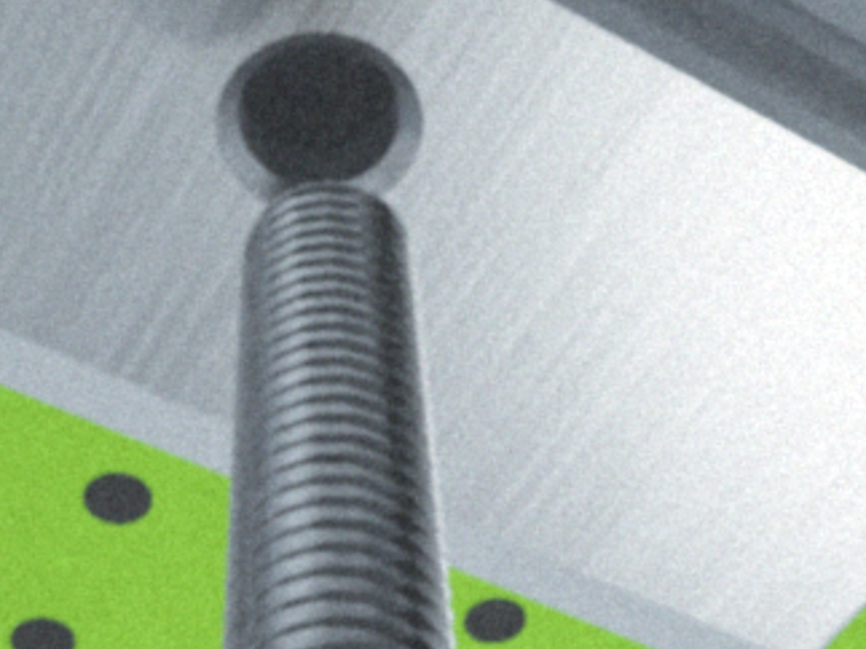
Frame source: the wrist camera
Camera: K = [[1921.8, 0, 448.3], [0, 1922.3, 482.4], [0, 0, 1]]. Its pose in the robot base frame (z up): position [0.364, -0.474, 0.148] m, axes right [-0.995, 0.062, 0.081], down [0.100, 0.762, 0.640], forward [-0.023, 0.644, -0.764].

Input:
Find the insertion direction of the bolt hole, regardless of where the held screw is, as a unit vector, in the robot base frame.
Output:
[0.00, 0.00, -1.00]

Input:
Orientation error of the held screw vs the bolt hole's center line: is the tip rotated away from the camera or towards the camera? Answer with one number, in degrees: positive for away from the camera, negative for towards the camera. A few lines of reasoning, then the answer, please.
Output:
If it were straight, the held screw would be seen about 33° from end-on
It's seen about 29° from end-on
Its rear end leans 33 - 29 = 4° towards the camera, so its tip points away from the camera
Answer: 4

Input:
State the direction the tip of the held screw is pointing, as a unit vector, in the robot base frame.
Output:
[-0.01, 0.07, -1.00]

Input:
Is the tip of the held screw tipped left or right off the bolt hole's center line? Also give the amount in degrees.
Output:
1° right

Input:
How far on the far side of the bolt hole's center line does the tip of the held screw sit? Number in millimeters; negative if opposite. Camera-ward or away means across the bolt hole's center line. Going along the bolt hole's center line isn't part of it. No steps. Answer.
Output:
-0.1

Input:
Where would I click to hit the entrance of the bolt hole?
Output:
(319, 127)

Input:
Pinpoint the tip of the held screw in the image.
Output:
(329, 255)

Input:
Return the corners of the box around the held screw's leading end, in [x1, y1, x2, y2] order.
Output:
[244, 179, 412, 327]

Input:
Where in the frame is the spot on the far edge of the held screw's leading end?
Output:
(333, 327)

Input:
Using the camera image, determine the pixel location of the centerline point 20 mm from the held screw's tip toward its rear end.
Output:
(333, 420)

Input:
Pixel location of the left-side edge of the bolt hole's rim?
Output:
(237, 131)

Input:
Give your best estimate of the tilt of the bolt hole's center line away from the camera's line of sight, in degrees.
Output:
29

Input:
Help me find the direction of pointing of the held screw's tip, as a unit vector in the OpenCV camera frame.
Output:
[-0.06, -0.59, 0.81]

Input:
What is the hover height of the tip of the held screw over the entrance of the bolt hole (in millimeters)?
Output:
17.7

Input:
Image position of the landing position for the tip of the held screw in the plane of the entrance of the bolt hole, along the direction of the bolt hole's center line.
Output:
(321, 126)

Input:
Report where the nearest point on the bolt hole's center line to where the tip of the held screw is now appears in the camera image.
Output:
(327, 256)

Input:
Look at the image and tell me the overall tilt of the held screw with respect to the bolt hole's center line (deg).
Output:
4
